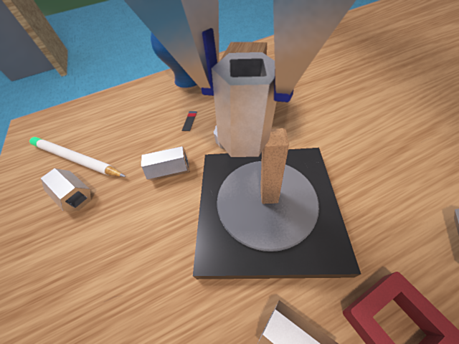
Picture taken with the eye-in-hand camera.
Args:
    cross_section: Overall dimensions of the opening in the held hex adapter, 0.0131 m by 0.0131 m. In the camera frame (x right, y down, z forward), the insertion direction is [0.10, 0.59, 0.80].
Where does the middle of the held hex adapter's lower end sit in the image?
(243, 140)

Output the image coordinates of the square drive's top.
(275, 134)

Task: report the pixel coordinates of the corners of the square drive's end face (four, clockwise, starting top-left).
(264, 128), (284, 127), (287, 141), (266, 142)

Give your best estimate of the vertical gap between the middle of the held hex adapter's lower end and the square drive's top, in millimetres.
1.2 mm

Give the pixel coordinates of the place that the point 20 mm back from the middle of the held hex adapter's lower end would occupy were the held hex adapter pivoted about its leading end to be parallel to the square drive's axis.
(241, 108)

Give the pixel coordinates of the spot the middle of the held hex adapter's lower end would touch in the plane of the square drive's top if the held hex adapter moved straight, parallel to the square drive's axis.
(243, 141)

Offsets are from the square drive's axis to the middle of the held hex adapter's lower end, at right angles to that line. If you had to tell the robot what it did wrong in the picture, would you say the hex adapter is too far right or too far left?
I'd say it's too far left.

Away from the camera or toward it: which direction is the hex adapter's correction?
Away from the camera.

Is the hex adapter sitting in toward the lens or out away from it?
in

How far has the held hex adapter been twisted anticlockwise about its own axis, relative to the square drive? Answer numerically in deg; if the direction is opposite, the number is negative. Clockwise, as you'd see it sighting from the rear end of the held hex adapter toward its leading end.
+1

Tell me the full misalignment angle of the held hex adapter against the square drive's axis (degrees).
5 degrees
